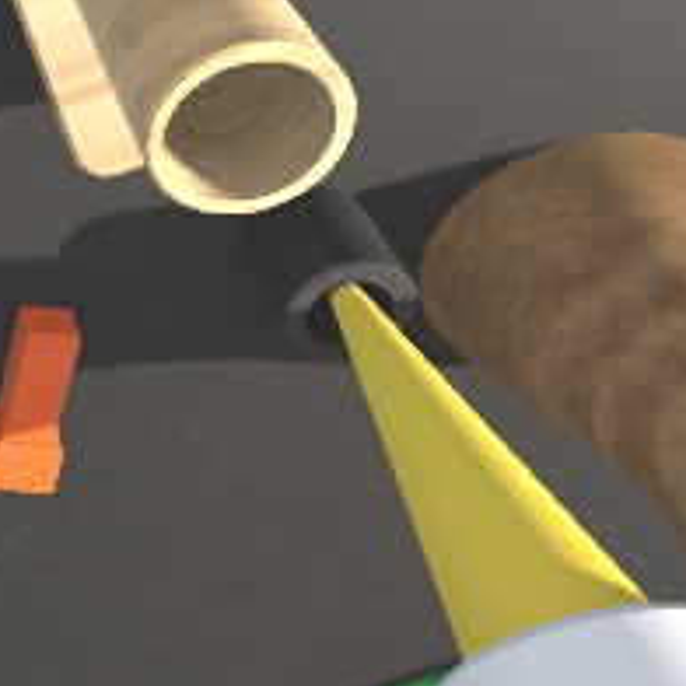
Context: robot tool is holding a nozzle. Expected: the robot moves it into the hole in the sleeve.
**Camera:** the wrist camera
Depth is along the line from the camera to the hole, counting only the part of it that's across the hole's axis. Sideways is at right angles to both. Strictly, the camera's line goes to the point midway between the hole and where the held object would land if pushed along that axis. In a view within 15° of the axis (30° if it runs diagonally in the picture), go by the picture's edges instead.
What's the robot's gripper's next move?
Swing the nozzle's back end 11.8° nearer to the camera, pivoting on its leading end. Shift the nozzle 11.7 mm nearer to the camera. Then push it straight in.
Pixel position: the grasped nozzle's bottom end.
(345, 295)
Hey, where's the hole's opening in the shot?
(248, 133)
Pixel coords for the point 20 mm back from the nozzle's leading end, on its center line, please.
(472, 501)
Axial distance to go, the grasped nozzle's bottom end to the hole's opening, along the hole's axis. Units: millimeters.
9.0 mm
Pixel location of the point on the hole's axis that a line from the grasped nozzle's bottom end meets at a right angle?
(281, 190)
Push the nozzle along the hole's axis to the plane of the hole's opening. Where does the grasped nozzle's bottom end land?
(309, 234)
